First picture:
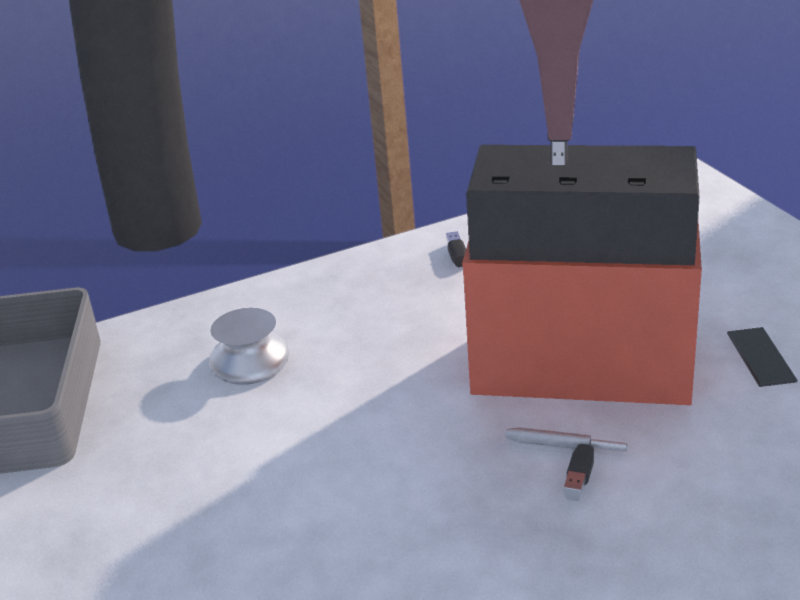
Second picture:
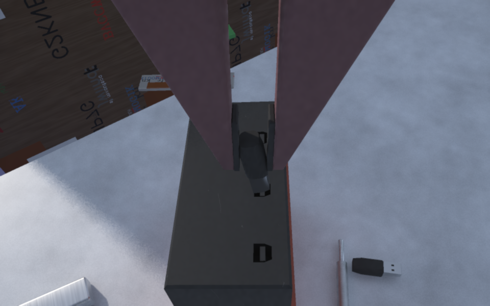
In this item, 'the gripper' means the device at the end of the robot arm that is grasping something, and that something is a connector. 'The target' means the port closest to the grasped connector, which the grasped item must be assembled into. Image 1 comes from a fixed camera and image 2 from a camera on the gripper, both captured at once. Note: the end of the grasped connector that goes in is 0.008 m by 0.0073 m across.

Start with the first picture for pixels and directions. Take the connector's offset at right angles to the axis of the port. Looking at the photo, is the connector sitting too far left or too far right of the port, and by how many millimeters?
Too far left, 4.2 mm
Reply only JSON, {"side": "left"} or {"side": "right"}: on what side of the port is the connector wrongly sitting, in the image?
{"side": "left"}
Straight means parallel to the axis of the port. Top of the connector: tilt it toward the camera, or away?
Toward
